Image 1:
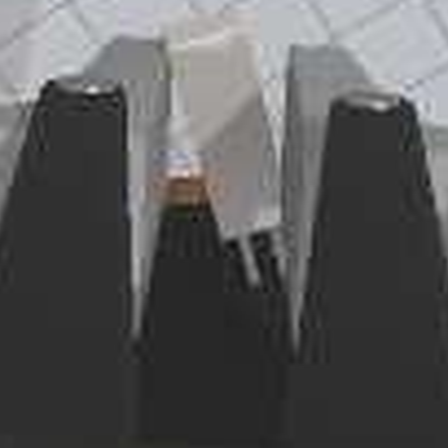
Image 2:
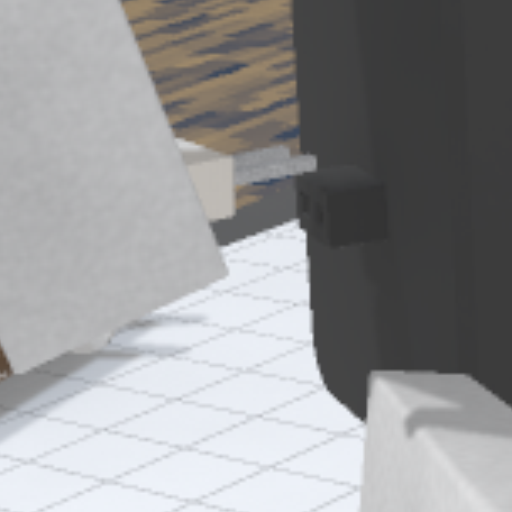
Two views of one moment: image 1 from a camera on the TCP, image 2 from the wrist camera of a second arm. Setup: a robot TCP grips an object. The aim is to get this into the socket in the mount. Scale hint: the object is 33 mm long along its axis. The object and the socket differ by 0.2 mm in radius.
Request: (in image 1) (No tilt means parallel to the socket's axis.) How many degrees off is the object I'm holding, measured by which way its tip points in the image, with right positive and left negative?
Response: 15.1°
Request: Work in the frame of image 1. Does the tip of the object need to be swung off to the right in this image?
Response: No.
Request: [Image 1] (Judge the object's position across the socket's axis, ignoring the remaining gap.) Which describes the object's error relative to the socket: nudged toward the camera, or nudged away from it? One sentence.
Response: It's nudged toward the camera.
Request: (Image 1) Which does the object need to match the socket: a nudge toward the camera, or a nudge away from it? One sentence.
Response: It needs a nudge away from the camera.
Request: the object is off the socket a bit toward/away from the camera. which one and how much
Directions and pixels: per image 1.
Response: toward, 4.2 mm
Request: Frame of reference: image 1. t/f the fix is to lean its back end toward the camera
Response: false
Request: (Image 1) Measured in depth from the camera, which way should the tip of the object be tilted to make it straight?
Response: Toward the camera
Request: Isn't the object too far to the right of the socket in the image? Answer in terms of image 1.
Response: Yes
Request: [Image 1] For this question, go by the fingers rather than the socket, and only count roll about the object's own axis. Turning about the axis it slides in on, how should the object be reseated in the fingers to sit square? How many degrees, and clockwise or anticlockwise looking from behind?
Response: 12.7 degrees clockwise
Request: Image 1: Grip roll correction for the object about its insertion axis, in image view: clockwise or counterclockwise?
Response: clockwise
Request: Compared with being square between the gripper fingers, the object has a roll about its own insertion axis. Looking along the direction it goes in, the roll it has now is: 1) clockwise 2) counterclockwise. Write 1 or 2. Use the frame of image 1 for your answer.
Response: 2
